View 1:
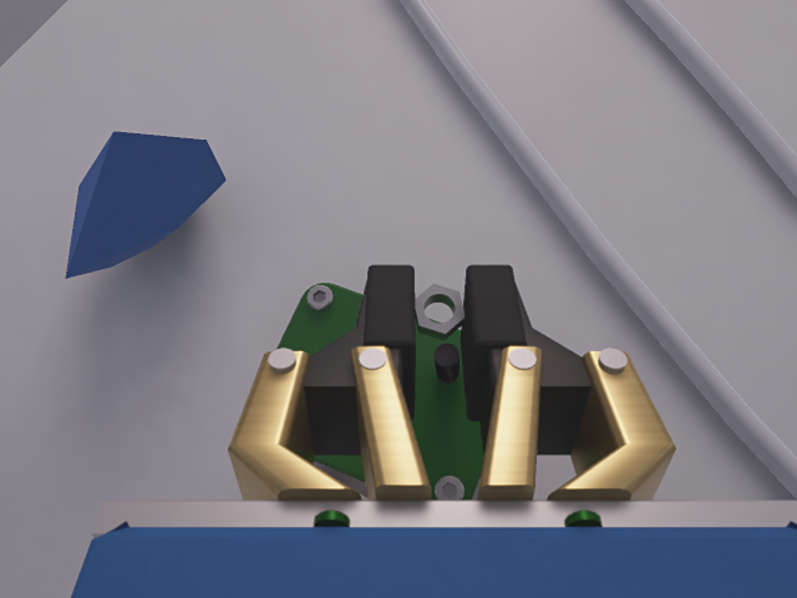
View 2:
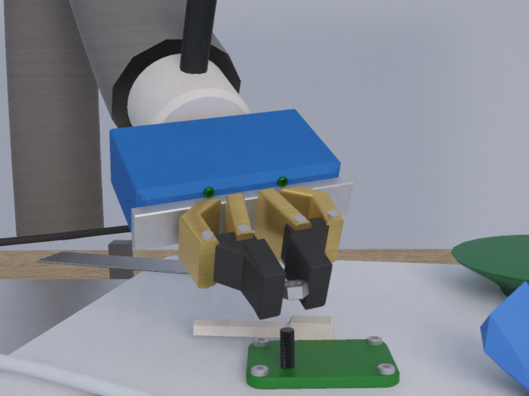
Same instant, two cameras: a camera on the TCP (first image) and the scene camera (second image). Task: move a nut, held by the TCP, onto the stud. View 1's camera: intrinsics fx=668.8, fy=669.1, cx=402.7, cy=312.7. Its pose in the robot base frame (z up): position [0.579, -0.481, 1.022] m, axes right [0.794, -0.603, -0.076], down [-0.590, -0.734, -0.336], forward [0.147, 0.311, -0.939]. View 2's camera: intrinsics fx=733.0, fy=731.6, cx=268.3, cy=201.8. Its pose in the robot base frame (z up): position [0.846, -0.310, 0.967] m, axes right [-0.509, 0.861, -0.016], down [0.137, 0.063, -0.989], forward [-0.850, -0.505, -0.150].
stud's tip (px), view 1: (446, 354)
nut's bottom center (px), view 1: (438, 316)
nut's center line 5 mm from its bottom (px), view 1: (439, 308)
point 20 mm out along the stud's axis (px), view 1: (445, 326)
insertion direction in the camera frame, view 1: [0.08, 0.34, 0.94]
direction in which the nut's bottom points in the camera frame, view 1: [0.00, 0.33, 0.94]
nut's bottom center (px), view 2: (294, 296)
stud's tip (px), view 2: (287, 329)
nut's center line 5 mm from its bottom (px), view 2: (293, 283)
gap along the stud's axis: 14.4 mm
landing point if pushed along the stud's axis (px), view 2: (294, 332)
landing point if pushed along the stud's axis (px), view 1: (439, 337)
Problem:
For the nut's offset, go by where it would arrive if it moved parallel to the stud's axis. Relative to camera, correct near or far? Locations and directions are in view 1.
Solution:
Near
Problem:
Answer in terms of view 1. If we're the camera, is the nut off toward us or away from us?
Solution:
away from us
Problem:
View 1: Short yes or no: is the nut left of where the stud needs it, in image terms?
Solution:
Yes
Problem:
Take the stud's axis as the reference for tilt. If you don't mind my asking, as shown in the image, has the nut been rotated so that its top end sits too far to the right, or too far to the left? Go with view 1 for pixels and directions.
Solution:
Its top end sits 4.3° too far to the right.
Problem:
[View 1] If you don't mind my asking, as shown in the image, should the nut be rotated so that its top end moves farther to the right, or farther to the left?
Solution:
Its top end should move 4.3° farther to the left.
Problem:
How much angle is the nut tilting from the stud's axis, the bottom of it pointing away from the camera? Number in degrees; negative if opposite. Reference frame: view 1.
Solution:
0.4
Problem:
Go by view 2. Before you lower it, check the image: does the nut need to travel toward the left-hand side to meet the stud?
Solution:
Yes
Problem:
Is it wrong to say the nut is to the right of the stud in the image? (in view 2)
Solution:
No
